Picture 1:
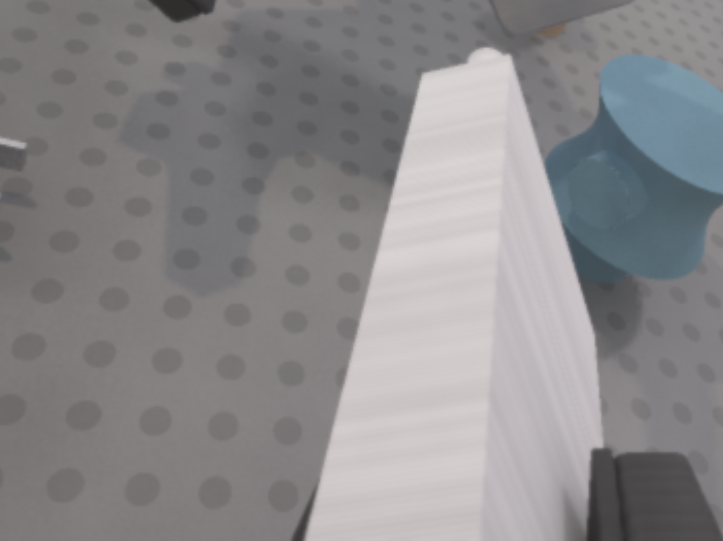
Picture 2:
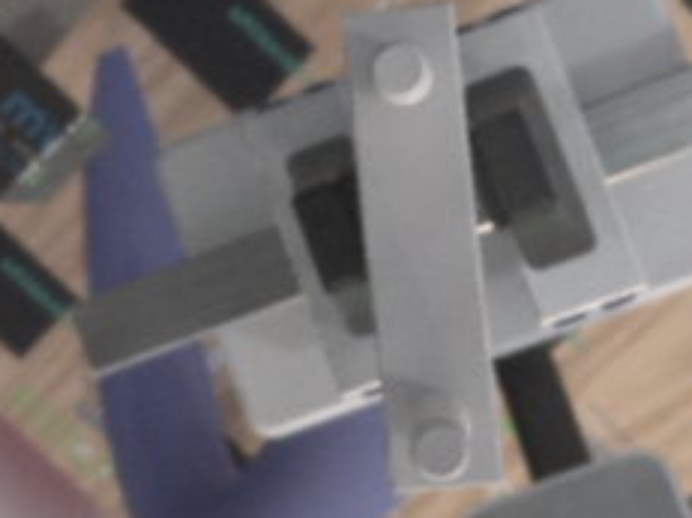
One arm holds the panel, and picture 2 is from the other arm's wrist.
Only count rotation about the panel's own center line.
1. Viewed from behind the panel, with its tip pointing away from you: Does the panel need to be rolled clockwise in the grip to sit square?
yes

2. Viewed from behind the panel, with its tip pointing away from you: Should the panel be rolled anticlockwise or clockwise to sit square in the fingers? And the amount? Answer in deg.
15° clockwise

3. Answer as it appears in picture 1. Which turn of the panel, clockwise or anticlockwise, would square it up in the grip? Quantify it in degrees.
15° clockwise
